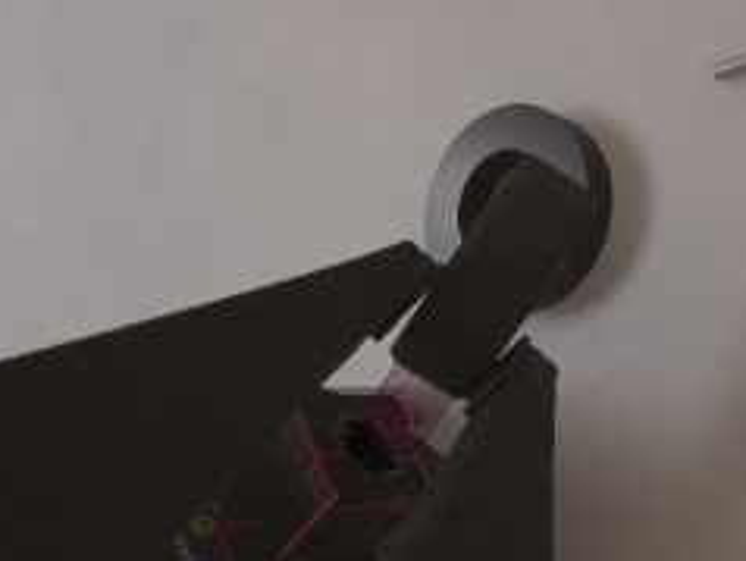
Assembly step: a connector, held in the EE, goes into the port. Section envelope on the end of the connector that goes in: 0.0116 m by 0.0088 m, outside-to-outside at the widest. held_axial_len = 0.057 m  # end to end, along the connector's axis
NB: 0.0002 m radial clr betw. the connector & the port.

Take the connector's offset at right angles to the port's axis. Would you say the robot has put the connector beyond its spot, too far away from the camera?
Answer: Yes
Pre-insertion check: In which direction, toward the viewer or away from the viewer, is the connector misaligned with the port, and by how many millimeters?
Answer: Away from the viewer, 1.8 mm
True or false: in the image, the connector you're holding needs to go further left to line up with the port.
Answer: True
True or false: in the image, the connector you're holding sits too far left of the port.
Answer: False
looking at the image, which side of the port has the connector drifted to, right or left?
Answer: right
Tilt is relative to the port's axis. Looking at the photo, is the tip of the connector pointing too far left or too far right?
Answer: It's pointing too far right.
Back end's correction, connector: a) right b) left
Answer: a
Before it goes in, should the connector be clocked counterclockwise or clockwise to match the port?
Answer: clockwise
